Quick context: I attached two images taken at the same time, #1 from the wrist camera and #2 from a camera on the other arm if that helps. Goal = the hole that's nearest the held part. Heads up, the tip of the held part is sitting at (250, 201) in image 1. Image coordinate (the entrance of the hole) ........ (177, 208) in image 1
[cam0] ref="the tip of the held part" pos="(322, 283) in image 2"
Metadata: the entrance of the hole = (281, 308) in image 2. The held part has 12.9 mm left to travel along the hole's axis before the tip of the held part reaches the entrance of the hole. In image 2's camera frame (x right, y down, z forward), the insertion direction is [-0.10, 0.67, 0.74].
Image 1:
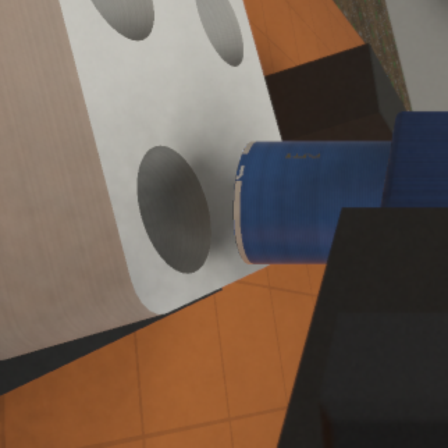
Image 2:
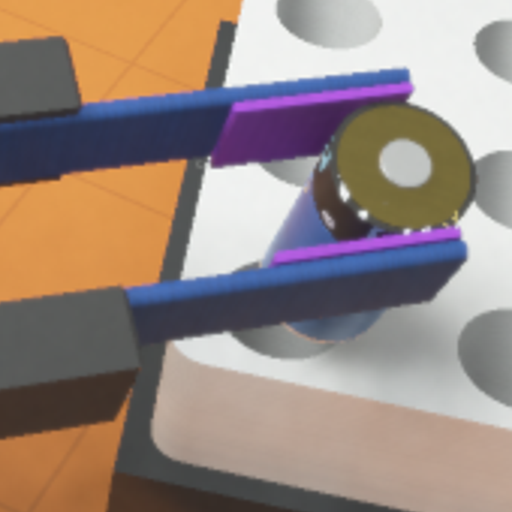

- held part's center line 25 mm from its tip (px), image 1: (367, 201)
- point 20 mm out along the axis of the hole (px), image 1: (266, 181)
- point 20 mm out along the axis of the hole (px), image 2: (299, 242)
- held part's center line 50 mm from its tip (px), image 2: (404, 166)
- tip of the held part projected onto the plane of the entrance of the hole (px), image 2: (310, 324)
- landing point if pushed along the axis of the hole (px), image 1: (195, 218)
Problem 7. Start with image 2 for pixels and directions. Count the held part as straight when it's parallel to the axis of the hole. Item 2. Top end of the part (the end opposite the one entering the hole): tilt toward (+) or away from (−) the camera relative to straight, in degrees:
15.9°
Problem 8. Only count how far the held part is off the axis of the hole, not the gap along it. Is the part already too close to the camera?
Yes
